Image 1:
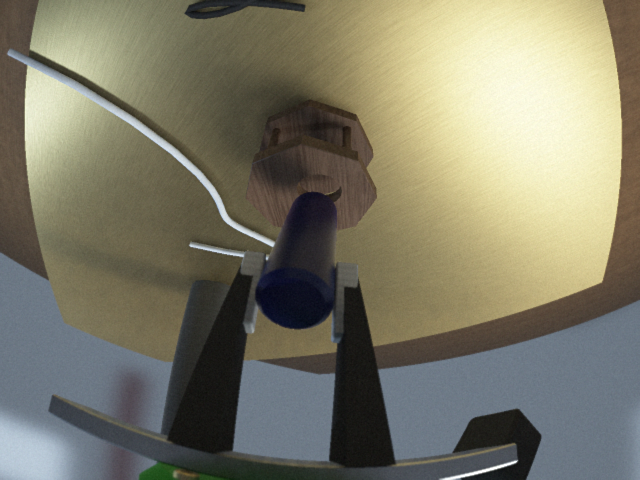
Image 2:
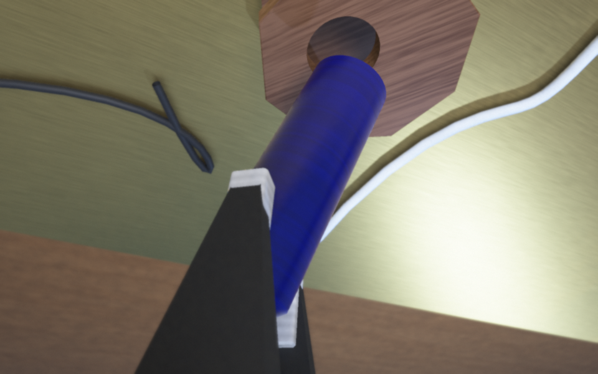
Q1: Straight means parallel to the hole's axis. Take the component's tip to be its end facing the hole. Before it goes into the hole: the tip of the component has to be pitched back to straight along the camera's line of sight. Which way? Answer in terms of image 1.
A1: Toward the lens
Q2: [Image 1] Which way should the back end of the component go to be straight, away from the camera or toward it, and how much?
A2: Away from the camera, 30 degrees.
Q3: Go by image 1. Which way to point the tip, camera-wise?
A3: Toward the camera.
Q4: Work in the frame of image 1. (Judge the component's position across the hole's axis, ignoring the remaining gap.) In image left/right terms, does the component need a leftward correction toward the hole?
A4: No
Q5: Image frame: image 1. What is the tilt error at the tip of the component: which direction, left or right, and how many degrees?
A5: Right, 3°
